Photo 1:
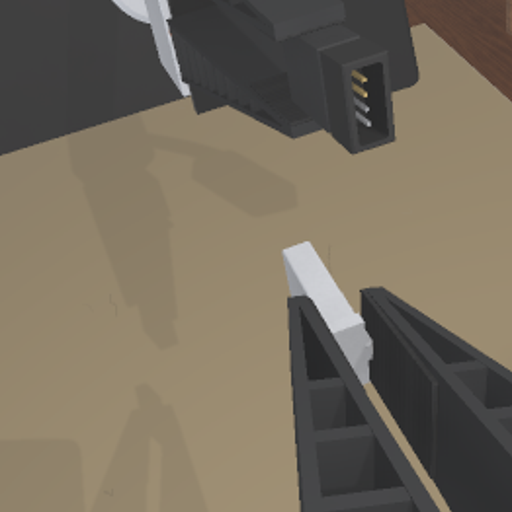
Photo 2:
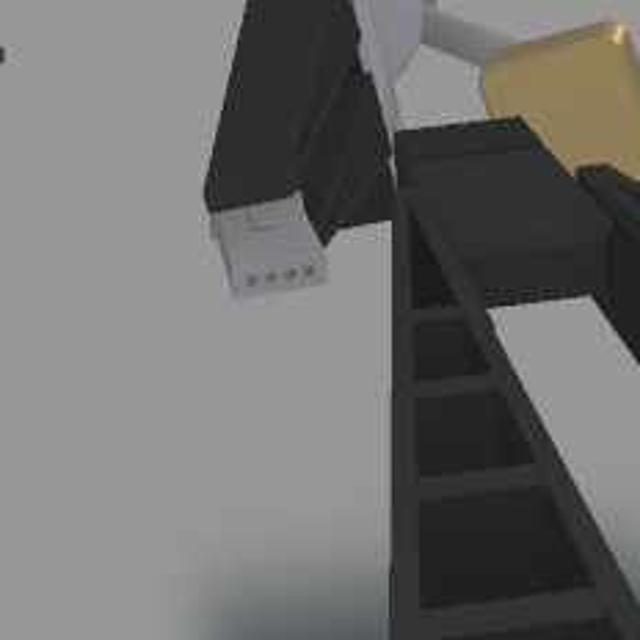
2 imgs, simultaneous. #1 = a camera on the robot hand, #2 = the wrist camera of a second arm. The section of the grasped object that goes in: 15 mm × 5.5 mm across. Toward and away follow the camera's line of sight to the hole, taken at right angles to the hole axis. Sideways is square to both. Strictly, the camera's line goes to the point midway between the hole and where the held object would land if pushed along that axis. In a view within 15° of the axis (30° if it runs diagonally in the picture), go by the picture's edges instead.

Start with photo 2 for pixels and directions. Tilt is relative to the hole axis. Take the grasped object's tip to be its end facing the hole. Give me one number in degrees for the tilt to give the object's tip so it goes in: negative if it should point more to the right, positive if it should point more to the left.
+7°

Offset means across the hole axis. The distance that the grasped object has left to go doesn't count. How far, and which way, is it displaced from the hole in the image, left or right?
31 mm left

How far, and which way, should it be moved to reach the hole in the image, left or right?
31 mm right

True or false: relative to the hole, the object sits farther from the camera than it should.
True

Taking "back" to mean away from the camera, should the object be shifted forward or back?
forward
